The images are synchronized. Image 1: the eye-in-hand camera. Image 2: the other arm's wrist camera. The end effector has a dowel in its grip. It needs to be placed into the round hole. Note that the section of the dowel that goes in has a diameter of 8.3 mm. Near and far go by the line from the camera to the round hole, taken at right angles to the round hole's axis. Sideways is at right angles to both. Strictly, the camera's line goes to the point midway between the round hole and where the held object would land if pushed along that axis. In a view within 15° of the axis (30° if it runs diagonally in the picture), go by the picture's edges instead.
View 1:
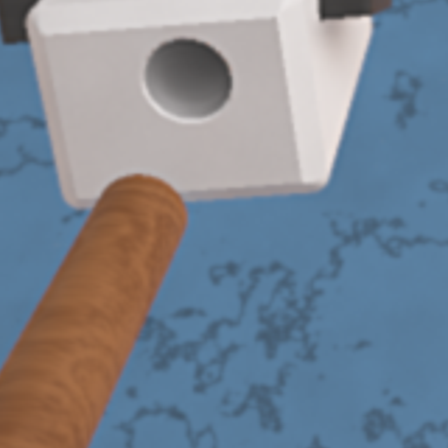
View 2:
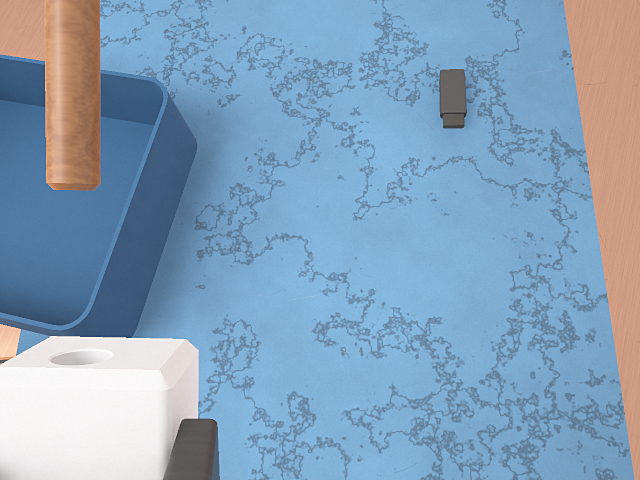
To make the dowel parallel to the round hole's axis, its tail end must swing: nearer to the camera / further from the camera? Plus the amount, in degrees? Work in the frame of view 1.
0.0°
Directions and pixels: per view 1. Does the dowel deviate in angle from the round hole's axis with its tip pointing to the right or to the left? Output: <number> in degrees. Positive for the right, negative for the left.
0.0
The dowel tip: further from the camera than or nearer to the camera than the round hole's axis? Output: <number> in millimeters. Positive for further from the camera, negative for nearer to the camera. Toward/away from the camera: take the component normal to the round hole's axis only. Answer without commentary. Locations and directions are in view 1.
0.3
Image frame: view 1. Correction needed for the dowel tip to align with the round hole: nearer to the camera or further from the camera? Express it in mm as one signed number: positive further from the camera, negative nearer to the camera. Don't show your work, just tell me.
-0.3
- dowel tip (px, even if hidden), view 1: [144, 209]
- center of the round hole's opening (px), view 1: [187, 80]
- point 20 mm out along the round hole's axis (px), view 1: [143, 161]
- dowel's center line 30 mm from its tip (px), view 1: [51, 393]
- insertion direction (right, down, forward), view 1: [0.00, -0.36, 0.93]
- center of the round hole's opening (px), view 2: [81, 356]
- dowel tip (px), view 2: [73, 190]
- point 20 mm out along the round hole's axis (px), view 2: [80, 236]
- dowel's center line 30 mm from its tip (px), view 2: [72, 2]
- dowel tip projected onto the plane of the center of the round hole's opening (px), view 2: [75, 354]
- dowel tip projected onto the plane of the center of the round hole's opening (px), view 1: [204, 91]
